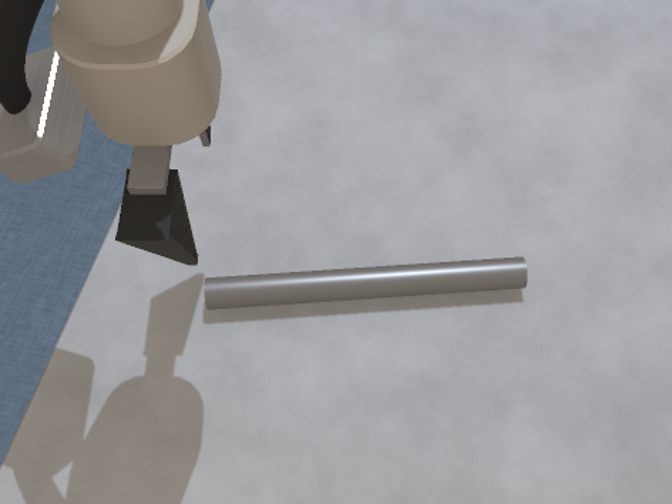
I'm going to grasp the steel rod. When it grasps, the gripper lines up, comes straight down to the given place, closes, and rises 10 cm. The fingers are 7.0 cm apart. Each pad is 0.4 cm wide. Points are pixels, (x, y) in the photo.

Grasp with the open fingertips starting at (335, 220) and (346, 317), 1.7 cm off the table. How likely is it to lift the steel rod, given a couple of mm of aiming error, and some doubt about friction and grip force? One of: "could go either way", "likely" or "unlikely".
unlikely
